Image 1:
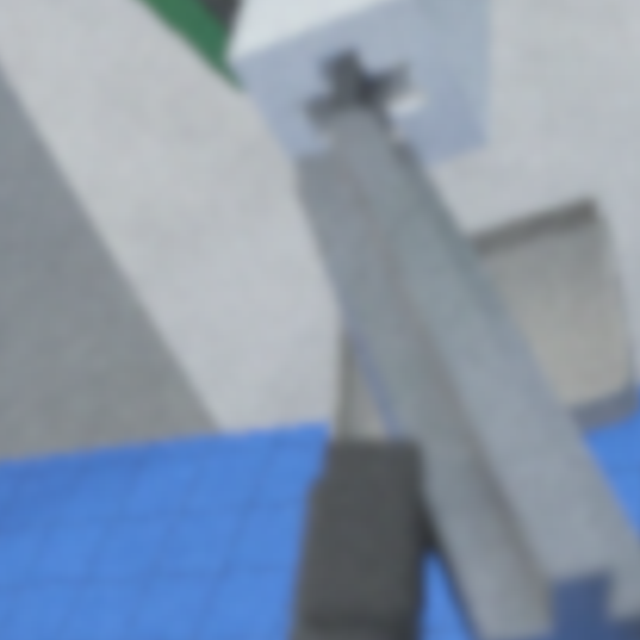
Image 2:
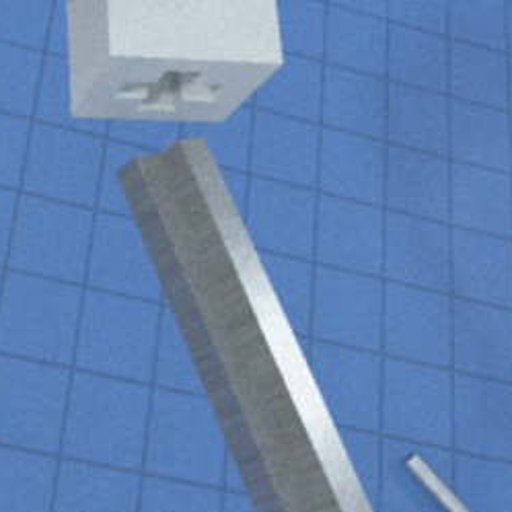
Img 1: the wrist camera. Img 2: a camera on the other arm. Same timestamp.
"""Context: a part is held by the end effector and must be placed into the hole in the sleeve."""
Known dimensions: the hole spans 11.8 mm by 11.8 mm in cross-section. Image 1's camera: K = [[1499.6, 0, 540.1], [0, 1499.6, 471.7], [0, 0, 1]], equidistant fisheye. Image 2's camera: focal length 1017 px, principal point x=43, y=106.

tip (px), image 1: x=351, y=164
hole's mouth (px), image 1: x=360, y=103
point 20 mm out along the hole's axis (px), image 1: x=344, y=218
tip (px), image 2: x=160, y=158
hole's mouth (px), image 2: x=170, y=91
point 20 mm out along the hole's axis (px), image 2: x=183, y=257
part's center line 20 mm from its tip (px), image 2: x=228, y=317
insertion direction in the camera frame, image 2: [-0.03, -0.94, 0.34]
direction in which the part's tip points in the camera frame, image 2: [-0.35, -0.88, 0.33]
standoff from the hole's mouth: 7.7 mm
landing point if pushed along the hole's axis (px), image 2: x=155, y=97
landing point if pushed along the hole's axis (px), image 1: x=357, y=122

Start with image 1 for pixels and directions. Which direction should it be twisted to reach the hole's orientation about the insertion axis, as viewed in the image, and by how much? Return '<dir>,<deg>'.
counterclockwise,23

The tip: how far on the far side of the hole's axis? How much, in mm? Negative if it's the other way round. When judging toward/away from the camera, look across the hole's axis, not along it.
2.4

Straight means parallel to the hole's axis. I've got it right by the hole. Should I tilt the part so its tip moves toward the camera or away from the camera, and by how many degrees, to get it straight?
Tip toward the camera, 13°

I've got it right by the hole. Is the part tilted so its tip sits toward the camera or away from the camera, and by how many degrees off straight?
Tip away from the camera, 13°

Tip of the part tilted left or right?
Left

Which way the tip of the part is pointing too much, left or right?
It points too much to the left.

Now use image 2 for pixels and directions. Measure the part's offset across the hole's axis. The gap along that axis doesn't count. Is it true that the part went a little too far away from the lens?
Yes

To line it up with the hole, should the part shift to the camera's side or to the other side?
the camera's side
